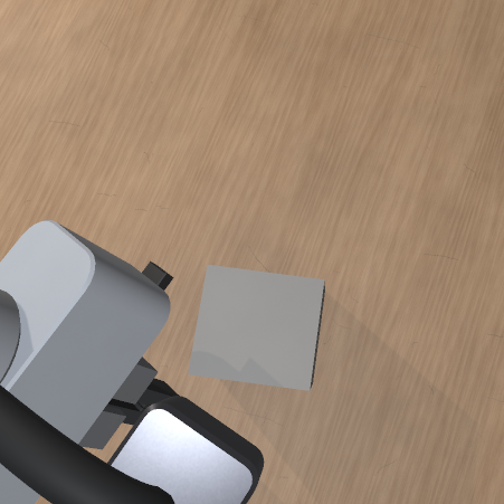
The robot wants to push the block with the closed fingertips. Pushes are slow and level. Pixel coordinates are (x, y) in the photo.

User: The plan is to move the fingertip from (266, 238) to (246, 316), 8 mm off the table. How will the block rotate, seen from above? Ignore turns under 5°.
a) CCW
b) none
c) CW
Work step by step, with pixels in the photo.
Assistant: In the photo, it goes mostly down.
The center of mass is at (263, 328). Projected to the push's height, it's at (267, 329).
The push's line passes left of the center of mass.
Pushing down, left of the center of mass, turns it counterclockwise.
Answer: a
